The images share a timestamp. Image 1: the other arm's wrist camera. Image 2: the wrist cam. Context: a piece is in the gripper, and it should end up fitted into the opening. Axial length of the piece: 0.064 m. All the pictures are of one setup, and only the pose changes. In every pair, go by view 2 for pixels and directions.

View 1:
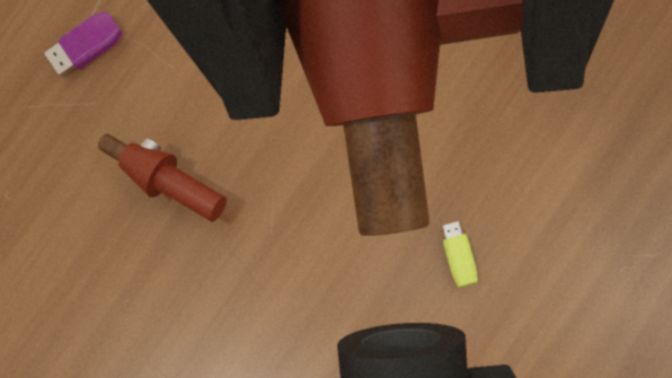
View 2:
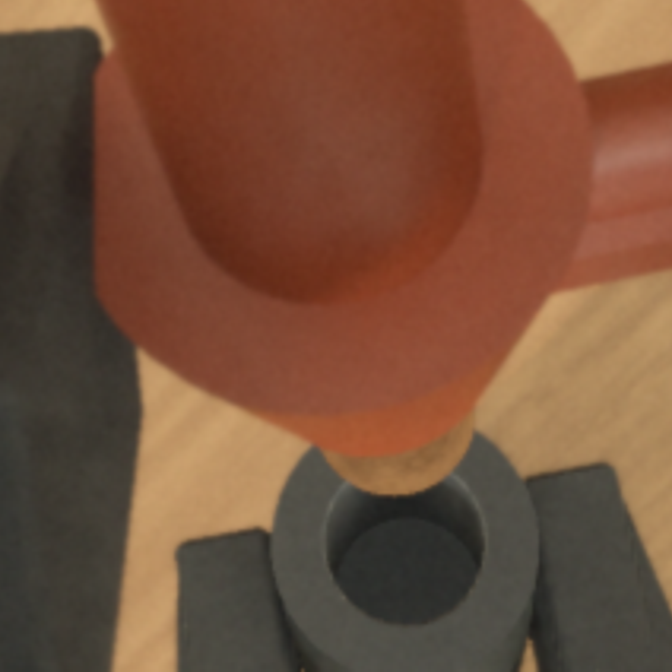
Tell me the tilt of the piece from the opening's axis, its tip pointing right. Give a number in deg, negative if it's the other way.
+4
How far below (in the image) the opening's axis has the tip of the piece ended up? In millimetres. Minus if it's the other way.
-3
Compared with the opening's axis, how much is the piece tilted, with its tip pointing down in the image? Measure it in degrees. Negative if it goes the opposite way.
+2
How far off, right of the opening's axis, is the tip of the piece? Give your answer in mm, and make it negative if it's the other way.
0
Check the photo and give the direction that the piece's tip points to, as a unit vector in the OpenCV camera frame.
[0.13, 0.55, 0.82]

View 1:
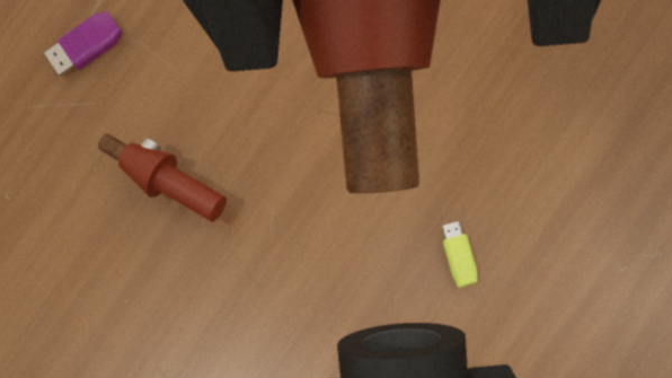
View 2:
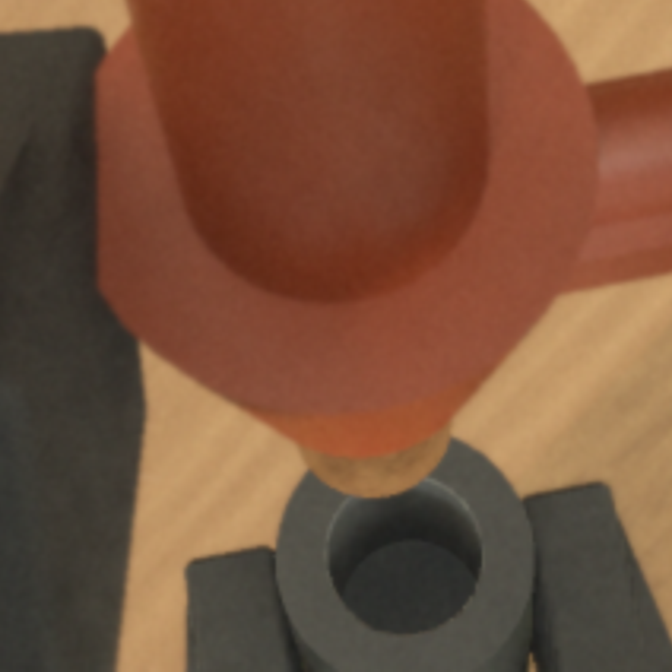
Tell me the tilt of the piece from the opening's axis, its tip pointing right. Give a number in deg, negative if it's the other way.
0
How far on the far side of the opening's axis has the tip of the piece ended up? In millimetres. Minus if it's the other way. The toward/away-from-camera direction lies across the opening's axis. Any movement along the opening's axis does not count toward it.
+2
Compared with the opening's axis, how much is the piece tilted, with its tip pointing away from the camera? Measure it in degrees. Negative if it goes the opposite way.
0
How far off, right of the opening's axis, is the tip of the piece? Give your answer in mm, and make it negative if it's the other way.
-1
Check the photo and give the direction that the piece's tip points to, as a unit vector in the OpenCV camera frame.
[0.08, 0.56, 0.83]

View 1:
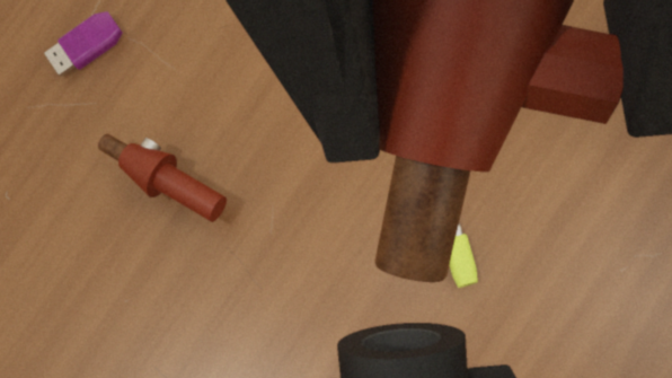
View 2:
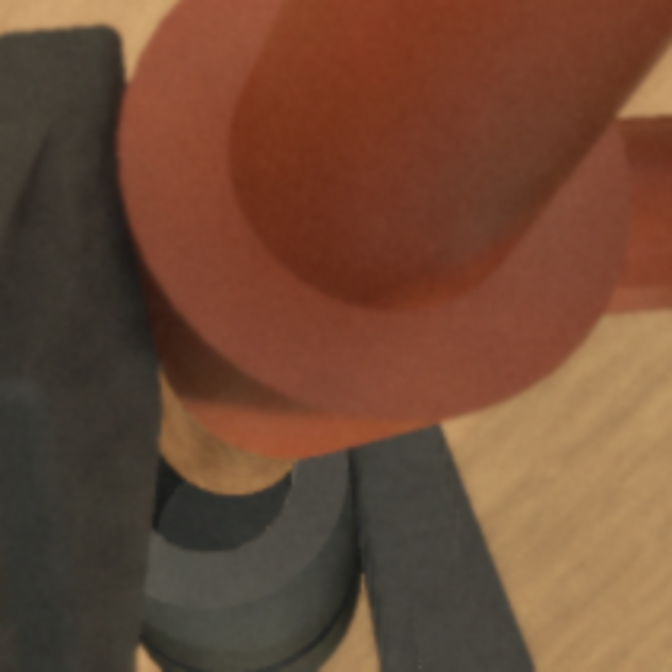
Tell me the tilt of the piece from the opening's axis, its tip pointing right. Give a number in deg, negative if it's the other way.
-15
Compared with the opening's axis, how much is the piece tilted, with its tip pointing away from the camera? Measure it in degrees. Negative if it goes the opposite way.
+5
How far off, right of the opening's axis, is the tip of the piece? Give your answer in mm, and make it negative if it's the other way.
+2
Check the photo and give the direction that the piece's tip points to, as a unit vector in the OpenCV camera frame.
[-0.22, 0.54, 0.81]

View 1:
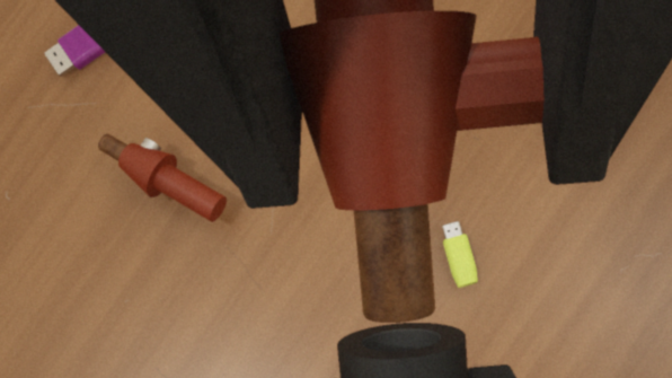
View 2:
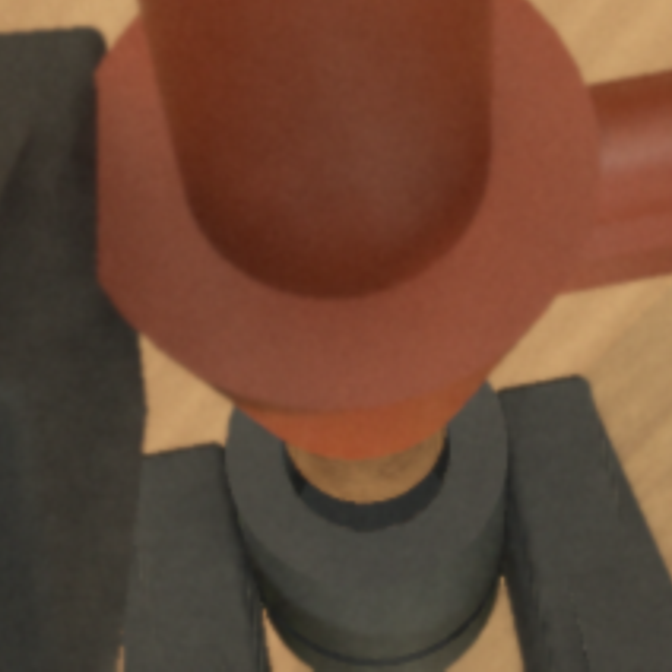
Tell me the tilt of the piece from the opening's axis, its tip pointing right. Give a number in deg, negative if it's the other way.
0
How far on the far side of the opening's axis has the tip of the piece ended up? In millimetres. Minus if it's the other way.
0
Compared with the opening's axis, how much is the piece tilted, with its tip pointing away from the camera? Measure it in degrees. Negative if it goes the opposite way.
0
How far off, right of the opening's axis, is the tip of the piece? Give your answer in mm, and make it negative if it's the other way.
0
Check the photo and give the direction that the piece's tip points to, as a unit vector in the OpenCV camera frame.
[0.07, 0.57, 0.82]

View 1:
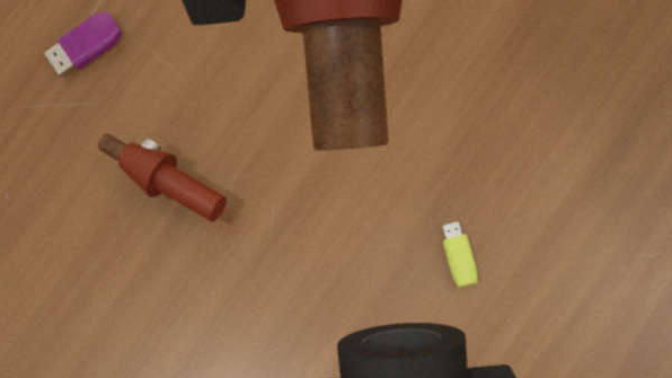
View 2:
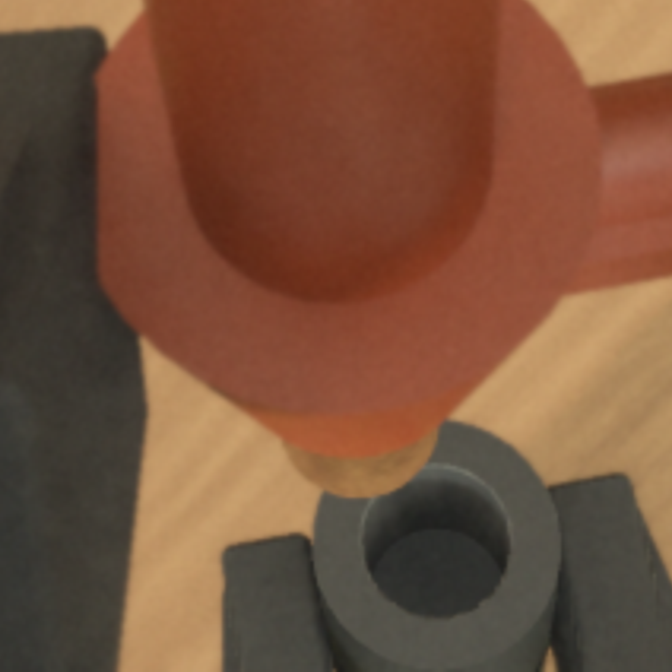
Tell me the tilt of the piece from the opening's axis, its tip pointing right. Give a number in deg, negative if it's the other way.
-1
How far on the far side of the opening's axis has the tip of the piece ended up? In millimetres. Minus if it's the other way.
0
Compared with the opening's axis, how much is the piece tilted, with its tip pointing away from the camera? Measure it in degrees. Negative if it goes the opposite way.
0
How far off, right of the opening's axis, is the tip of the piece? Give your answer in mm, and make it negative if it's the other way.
-4
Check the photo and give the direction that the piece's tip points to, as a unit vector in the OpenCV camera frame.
[0.05, 0.56, 0.83]
